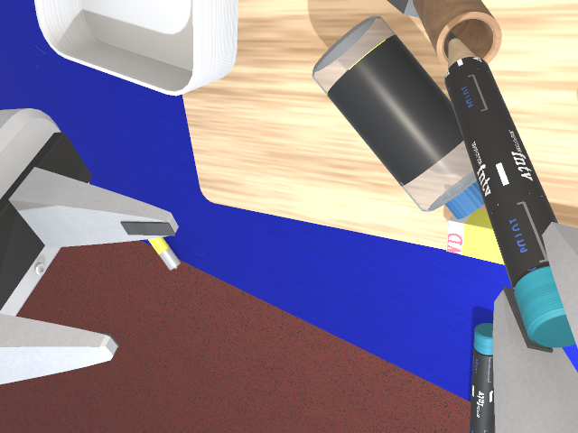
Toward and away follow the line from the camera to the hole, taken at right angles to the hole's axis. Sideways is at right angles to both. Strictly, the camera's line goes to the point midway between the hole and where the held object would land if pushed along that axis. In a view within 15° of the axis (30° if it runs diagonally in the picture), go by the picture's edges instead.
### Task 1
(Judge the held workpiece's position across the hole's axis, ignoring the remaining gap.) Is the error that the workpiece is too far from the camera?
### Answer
No
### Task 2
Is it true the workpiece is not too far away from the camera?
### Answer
Yes
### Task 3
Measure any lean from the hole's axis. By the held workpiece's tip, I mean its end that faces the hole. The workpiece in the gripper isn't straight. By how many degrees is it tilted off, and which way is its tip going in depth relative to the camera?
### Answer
5°, tip toward the camera
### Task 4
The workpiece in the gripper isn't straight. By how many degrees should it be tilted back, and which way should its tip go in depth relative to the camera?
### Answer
5°, tip away from the camera
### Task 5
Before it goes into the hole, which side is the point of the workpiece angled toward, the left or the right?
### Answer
It's angled toward the right.
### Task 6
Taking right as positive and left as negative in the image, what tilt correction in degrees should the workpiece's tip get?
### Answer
-4°
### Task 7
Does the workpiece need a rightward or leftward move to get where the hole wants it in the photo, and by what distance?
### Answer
Rightward, 3.8 mm
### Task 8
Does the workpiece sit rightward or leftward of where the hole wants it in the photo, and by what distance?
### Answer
Leftward, 3.8 mm
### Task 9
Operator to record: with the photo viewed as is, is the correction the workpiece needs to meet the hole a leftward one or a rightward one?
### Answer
Rightward
